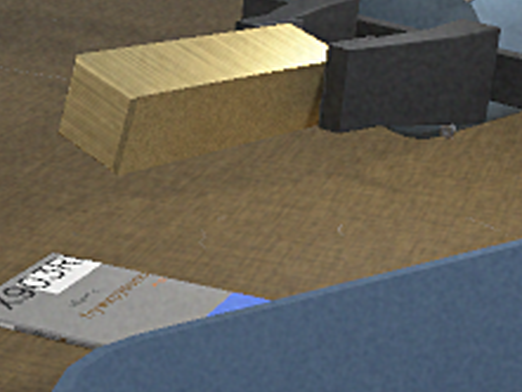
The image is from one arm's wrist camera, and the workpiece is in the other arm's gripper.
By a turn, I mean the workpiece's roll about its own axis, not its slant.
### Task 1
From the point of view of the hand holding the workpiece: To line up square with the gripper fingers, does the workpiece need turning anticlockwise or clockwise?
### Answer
Clockwise
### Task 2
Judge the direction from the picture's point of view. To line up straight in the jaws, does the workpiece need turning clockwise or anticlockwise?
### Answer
Anticlockwise
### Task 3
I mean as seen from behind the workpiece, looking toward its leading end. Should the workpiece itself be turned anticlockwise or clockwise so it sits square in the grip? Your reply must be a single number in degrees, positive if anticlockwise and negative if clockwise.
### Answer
-14.6
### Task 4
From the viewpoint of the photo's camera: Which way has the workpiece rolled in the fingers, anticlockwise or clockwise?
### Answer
Clockwise
